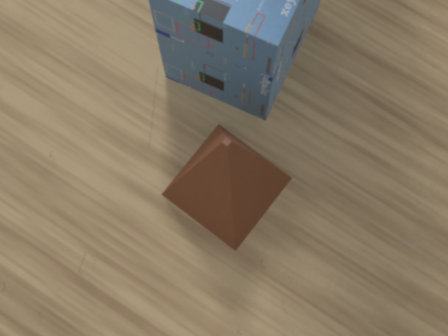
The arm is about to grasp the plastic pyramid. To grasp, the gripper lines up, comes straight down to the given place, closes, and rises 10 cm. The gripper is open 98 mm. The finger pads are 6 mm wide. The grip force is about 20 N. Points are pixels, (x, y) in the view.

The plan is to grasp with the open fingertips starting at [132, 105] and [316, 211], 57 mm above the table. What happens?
It's held firmly, and lifts cleanly.
